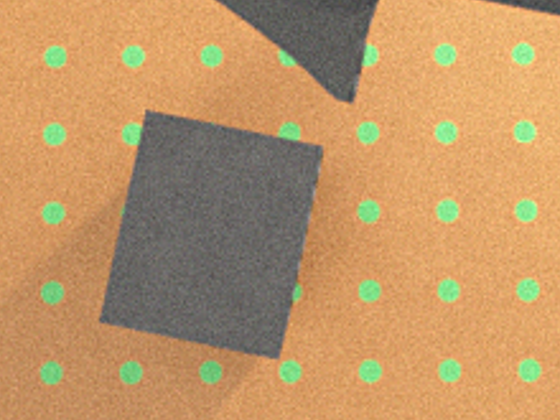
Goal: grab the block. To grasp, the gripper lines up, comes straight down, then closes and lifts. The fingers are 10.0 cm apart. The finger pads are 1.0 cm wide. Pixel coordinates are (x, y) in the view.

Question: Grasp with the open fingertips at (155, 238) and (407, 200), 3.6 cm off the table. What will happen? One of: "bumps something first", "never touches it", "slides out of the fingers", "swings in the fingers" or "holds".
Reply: bumps something first
